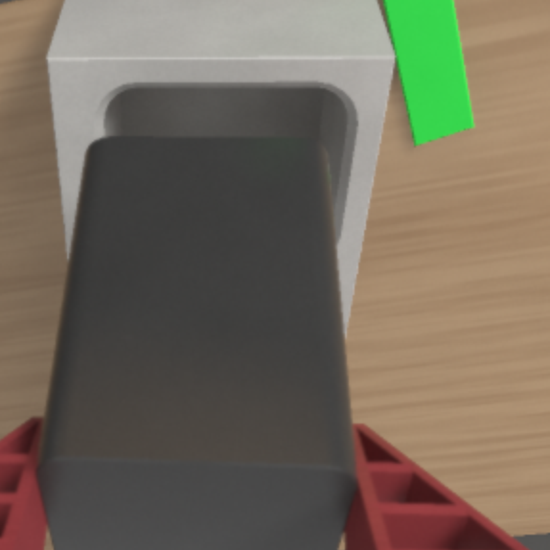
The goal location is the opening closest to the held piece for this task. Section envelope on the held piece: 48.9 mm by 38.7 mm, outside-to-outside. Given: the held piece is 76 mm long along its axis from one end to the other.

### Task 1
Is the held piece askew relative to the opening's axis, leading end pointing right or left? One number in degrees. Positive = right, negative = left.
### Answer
0.7
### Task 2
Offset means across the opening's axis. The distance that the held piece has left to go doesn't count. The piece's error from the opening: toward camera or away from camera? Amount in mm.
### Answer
Toward camera, 4.7 mm.
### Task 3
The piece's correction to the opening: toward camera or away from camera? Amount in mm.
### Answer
Away from camera, 4.7 mm.
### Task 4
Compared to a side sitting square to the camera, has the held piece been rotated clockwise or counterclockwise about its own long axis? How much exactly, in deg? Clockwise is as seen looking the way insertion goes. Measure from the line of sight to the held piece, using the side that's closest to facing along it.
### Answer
0.3 deg counterclockwise
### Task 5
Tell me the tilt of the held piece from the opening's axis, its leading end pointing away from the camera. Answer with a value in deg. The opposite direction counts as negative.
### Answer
-9.1
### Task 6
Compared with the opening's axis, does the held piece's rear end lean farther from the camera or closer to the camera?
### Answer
farther
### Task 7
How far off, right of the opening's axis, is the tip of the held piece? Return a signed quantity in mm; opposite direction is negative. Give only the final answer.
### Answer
-4.0
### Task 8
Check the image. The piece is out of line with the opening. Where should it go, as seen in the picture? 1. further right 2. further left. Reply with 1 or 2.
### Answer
1
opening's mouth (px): (222, 182)
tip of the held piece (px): (203, 212)
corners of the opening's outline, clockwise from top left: (100, 91), (353, 90), (328, 262), (111, 260)
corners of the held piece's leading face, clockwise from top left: (82, 134), (332, 136), (309, 278), (97, 275)
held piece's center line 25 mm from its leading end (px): (201, 297)
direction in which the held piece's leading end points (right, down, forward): [0.07, -0.82, 0.57]
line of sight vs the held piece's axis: 41.1 deg
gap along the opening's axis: 20.0 mm
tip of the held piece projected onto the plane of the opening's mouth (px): (204, 164)
